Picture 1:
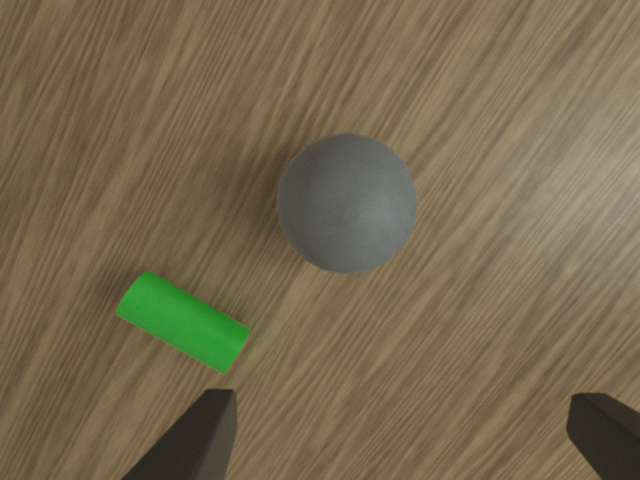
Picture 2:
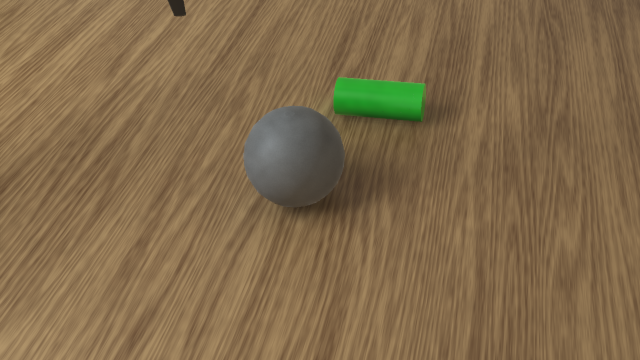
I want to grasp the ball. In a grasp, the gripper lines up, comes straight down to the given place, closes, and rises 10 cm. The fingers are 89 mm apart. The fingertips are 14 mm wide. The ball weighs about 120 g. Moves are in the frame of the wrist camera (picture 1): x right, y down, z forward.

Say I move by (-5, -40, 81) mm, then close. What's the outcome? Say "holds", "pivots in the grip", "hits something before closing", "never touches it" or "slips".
slips

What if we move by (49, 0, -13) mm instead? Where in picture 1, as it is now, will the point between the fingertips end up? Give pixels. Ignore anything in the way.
(626, 436)

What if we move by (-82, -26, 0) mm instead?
(97, 312)

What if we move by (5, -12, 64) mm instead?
(379, 314)

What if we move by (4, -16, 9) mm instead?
(410, 342)

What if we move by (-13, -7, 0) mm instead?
(354, 384)

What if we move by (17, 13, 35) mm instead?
(426, 400)

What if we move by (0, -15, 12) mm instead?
(393, 341)
